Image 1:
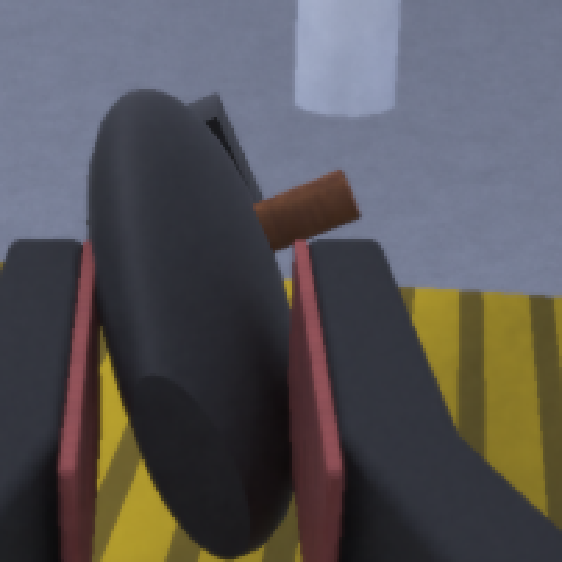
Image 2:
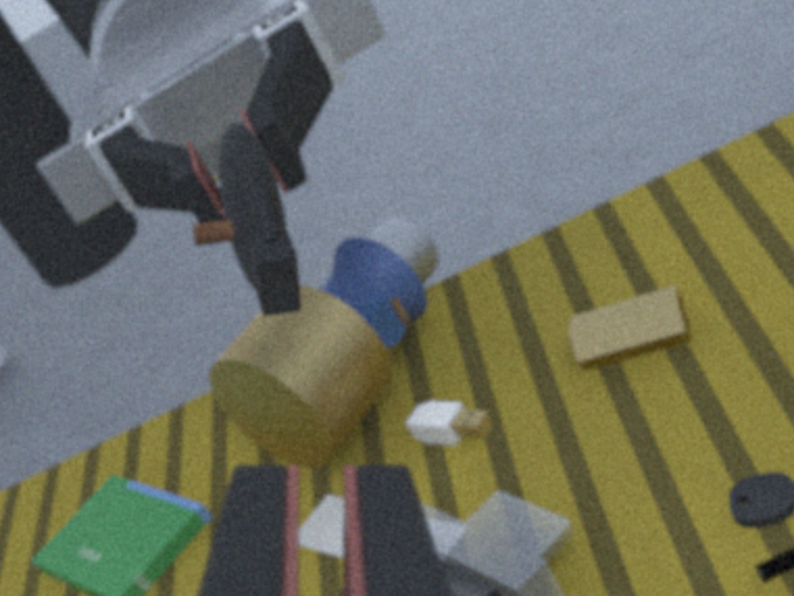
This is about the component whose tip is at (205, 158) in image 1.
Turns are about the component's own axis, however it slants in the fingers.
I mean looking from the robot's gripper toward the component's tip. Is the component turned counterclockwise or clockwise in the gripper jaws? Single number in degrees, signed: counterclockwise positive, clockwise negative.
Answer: 24

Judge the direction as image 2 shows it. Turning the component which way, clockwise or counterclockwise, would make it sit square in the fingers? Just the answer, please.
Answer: counterclockwise

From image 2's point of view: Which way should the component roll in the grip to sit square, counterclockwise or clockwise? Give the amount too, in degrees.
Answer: counterclockwise, 24°

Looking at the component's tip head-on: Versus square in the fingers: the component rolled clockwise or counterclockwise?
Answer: clockwise

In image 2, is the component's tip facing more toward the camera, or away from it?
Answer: toward
